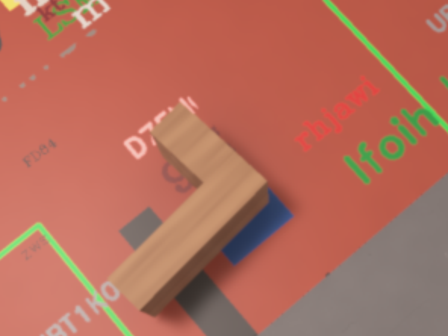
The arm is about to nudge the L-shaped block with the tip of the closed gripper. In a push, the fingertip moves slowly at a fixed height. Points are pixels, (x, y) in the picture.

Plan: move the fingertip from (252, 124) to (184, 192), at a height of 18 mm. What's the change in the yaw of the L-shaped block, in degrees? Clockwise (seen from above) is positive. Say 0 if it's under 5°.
-14
